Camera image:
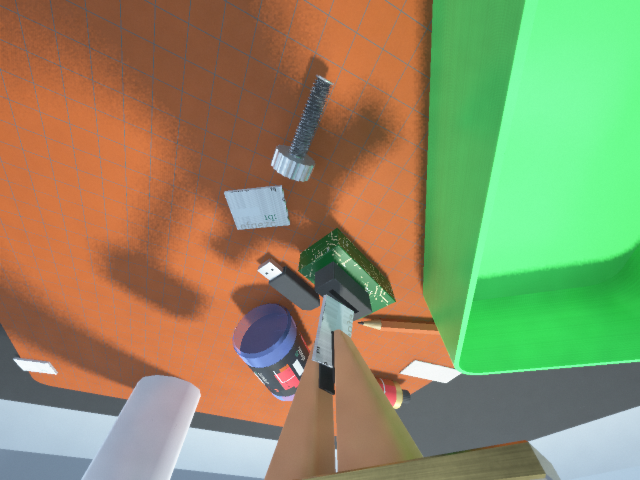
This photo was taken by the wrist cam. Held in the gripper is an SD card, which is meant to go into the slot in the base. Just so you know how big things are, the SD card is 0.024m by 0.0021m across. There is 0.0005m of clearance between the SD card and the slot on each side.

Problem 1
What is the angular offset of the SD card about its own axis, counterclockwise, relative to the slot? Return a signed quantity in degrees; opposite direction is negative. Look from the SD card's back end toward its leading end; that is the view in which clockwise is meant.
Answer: 0.0
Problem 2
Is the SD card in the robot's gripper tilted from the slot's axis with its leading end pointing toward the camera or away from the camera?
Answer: Toward
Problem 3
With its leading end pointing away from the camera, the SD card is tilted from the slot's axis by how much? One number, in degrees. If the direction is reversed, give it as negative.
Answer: -18.0
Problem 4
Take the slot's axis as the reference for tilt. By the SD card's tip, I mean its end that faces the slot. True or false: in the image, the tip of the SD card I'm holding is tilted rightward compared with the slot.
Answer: True
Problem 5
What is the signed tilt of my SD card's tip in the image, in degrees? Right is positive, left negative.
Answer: 12.0°
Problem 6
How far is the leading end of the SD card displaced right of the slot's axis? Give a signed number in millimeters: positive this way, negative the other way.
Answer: -3
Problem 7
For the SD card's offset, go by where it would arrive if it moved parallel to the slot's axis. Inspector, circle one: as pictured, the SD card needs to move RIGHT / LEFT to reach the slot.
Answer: Right
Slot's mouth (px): (344, 301)
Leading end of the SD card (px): (339, 303)
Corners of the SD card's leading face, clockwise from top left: (323, 294), (326, 294), (353, 311), (351, 311)
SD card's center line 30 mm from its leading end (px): (330, 362)
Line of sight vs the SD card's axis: 68.9°
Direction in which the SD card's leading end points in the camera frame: [0.19, -0.81, 0.55]
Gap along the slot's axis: 3 mm
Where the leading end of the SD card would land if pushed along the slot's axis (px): (339, 298)
